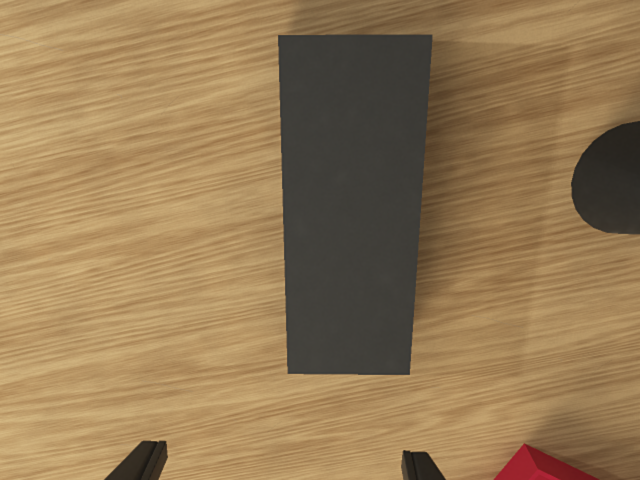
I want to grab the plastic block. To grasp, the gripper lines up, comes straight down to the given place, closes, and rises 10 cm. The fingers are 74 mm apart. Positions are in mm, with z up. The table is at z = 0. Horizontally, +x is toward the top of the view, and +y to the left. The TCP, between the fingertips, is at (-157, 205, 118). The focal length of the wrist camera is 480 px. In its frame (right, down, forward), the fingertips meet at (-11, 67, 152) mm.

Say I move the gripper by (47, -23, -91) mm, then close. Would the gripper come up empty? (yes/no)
no

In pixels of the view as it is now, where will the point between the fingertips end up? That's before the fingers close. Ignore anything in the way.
(349, 226)

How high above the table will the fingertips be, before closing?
27 mm

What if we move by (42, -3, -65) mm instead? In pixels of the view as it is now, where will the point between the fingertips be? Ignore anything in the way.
(303, 256)

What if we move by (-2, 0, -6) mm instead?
(286, 445)

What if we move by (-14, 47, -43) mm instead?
(180, 401)

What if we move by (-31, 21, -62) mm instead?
(251, 406)
